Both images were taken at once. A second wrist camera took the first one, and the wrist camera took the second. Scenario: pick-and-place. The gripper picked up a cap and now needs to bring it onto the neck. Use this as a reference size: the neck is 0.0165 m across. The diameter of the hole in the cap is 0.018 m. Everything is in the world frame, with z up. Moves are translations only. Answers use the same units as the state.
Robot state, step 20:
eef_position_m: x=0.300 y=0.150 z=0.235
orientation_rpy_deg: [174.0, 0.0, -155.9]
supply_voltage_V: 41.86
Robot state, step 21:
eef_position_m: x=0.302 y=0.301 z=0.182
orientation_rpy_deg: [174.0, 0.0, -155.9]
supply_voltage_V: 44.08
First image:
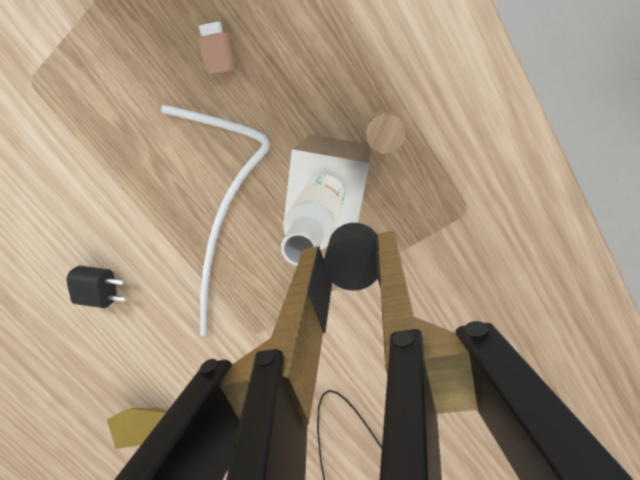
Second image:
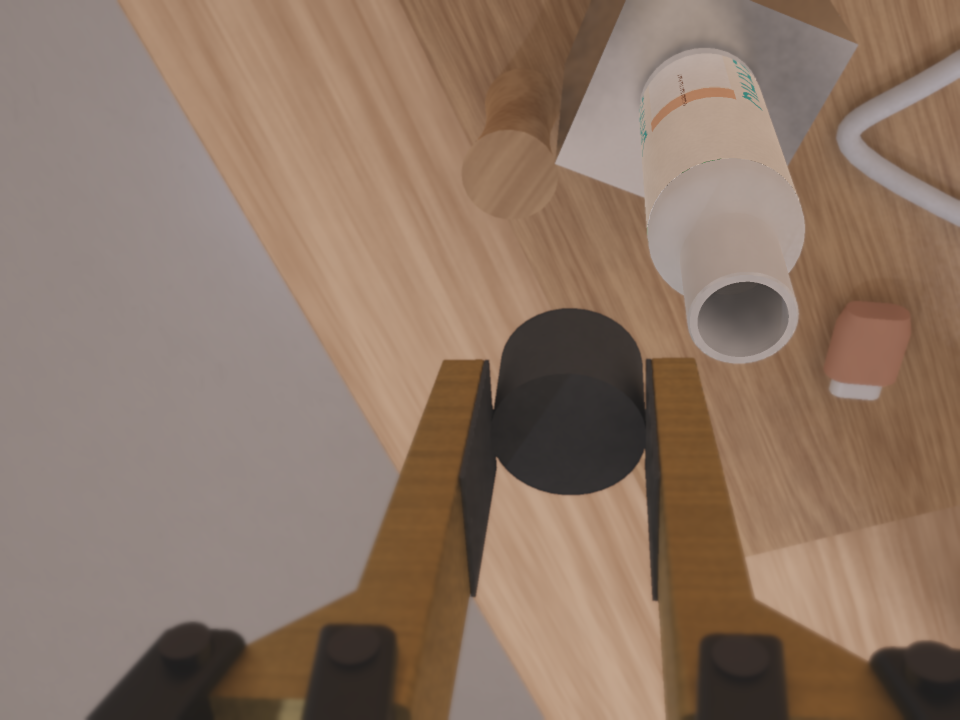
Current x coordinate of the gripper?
0.302 m
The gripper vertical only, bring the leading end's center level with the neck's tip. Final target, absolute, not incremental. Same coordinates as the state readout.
x=0.302 y=0.301 z=0.171
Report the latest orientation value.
[174.0, 0.0, -155.9]
